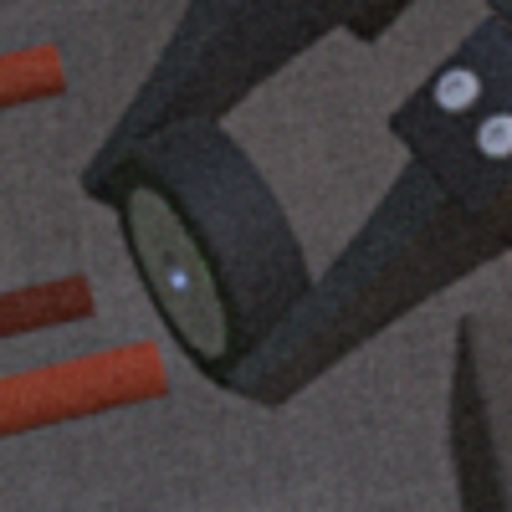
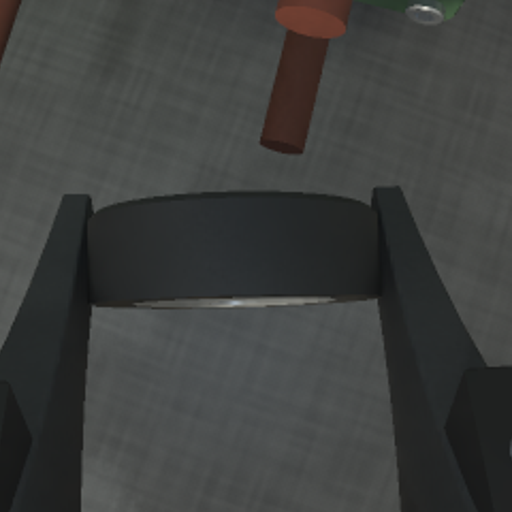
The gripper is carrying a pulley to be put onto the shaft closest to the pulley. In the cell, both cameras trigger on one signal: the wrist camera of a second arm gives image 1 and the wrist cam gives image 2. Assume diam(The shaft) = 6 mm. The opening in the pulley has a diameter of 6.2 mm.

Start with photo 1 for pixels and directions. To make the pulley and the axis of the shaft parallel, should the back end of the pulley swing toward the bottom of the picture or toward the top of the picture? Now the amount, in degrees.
Down, 12 deg
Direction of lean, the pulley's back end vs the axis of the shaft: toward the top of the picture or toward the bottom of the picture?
Up
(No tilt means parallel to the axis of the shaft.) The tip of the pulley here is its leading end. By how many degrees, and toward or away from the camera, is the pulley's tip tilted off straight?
10 degrees, toward the camera.
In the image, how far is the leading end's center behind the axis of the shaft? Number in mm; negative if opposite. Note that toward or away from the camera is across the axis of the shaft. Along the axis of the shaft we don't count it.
-6.3
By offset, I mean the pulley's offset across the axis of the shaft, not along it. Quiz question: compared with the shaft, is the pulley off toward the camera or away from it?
Toward it
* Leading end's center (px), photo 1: [176, 274]
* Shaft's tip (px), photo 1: [90, 294]
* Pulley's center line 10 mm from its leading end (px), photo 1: [240, 242]
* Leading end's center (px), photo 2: [232, 215]
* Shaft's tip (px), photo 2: [281, 147]
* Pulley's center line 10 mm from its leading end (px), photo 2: [234, 296]
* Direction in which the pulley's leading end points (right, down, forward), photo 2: [-0.03, -0.99, 0.15]
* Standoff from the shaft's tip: 11.0 mm
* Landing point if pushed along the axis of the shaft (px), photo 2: [253, 131]
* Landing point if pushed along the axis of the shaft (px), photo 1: [94, 294]
